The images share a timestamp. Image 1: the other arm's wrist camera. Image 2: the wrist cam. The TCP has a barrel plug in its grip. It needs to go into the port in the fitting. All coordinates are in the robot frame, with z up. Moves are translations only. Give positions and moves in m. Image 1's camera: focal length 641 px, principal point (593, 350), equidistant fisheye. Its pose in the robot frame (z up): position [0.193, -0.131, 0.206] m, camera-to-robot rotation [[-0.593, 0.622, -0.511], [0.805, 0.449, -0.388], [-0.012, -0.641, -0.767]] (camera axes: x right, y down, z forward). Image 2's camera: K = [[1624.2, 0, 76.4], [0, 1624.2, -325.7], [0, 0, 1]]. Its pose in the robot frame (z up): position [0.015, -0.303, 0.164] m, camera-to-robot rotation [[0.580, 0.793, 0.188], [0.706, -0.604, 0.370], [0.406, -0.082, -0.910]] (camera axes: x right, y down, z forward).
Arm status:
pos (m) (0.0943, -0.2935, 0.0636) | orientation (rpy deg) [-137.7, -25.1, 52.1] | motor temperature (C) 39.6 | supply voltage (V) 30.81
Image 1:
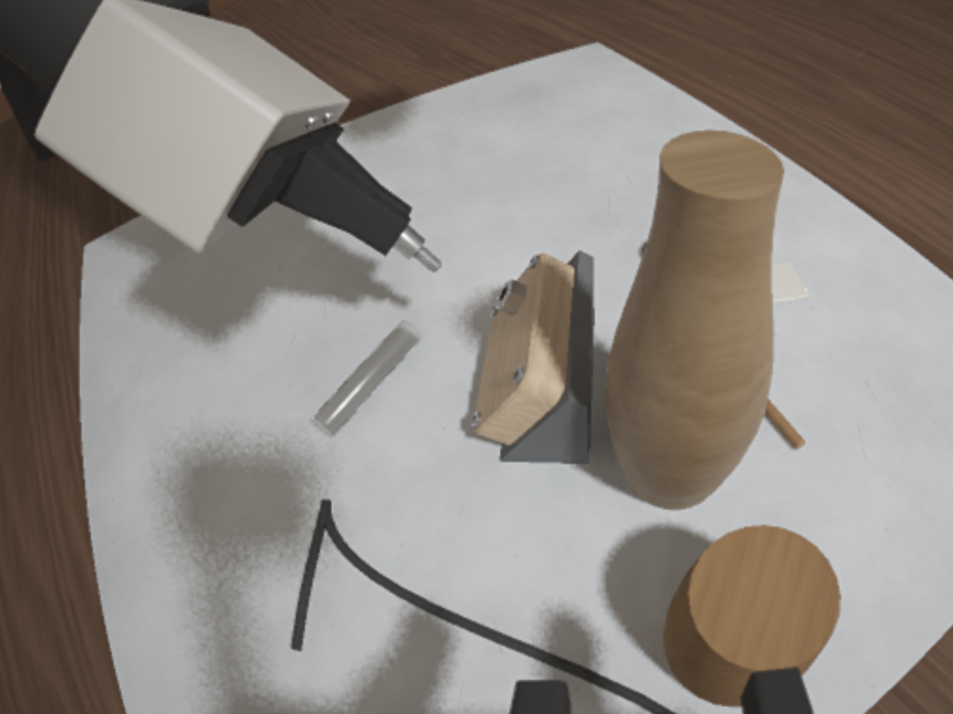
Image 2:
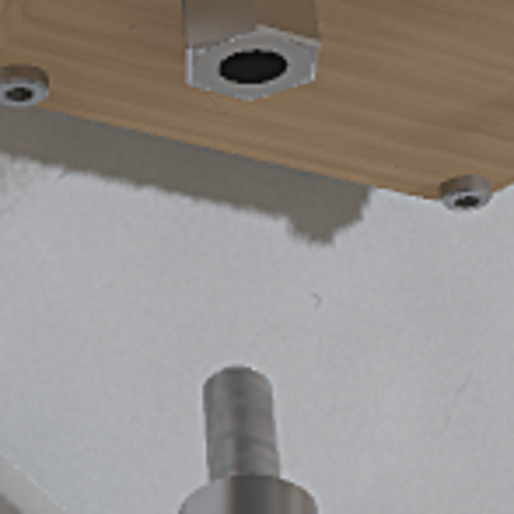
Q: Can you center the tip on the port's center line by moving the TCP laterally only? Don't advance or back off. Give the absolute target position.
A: (0.0946, -0.2906, 0.0668)
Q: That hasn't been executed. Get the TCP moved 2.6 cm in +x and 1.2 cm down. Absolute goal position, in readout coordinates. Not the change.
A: (0.1203, -0.2935, 0.0516)
